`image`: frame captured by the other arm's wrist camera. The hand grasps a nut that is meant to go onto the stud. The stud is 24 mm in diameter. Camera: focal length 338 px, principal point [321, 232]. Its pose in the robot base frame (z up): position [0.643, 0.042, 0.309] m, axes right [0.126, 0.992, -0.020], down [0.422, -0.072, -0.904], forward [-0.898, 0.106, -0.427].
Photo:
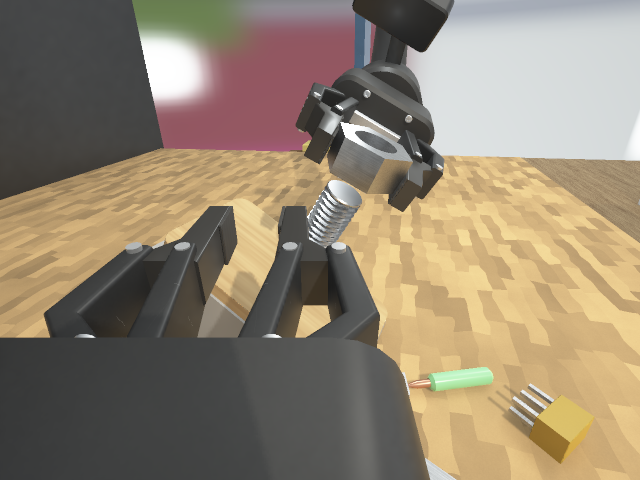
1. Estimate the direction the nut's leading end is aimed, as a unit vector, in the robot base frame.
[-0.20, -0.36, -0.91]
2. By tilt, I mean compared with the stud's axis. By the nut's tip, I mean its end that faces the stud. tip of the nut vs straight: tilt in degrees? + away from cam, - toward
-2°
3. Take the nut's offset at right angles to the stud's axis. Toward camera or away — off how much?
4 mm away from the camera.
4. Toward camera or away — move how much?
4 mm toward the camera.
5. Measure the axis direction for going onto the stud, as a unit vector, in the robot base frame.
[-0.27, -0.43, -0.86]
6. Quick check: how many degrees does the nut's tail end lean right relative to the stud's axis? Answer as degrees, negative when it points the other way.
-6
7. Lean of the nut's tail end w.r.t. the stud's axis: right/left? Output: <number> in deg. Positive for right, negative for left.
-6
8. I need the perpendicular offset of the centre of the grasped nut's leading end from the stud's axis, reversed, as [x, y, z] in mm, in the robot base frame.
[3.0, -2.9, 0.5]
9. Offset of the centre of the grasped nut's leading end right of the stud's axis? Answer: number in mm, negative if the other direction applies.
+2
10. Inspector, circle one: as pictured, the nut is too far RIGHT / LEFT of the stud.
Right
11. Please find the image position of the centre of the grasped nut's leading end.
[359, 174]
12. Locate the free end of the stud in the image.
[345, 192]
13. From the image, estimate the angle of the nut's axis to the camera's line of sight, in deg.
70 degrees
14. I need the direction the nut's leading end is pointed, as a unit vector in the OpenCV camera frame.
[-0.36, 0.77, 0.53]
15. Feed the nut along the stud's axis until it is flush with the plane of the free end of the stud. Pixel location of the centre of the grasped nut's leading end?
[349, 191]
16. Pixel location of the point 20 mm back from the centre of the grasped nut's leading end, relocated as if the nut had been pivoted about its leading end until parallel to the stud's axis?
[378, 144]
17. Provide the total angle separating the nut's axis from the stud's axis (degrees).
6 degrees
